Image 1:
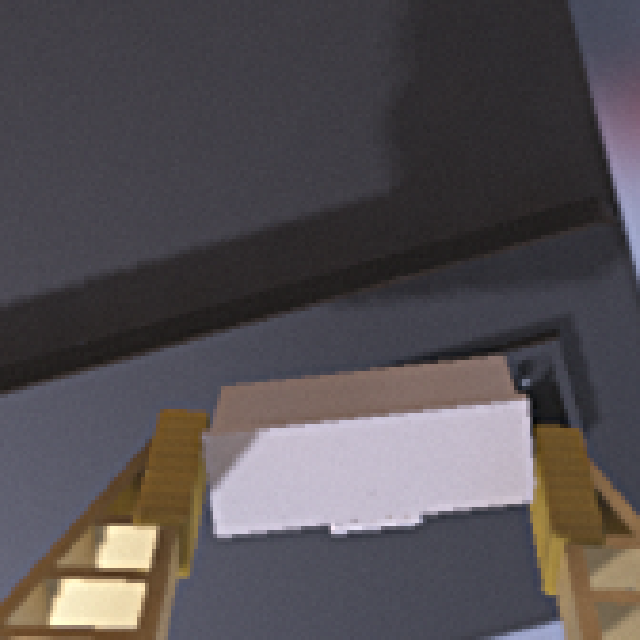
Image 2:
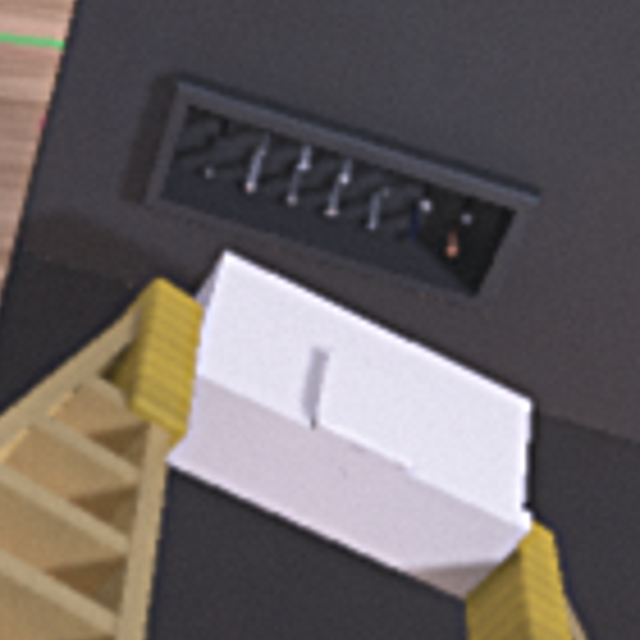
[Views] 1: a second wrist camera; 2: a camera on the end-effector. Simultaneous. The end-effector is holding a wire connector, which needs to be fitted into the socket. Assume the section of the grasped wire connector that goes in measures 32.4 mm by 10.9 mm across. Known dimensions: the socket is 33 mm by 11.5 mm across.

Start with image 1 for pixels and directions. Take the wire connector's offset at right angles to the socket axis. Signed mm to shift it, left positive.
-7.7 mm
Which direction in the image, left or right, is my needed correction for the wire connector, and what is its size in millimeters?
Right, 7.7 mm
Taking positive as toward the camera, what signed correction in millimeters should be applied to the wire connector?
-7.7 mm
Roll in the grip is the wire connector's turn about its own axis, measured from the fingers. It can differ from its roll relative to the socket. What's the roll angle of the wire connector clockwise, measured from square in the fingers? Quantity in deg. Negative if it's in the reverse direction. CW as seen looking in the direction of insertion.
-10
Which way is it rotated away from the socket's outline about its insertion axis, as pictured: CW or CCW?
CW
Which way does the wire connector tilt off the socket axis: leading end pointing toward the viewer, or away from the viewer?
away
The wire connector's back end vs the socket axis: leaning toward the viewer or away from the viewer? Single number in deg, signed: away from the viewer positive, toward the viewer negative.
-4
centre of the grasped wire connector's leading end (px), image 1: (368, 414)
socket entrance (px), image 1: (433, 429)
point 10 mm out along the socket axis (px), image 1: (437, 465)
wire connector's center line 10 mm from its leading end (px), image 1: (369, 446)
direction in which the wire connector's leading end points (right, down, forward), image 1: [-0.01, -0.25, 0.97]
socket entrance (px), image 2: (336, 204)
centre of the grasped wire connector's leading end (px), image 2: (354, 361)
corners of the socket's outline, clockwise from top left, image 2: (188, 103), (518, 210), (476, 299), (158, 198)
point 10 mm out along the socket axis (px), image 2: (326, 265)
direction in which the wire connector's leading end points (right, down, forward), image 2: [0.14, -0.62, 0.78]
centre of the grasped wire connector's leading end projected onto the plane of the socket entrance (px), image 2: (363, 292)
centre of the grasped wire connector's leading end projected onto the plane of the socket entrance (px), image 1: (367, 377)
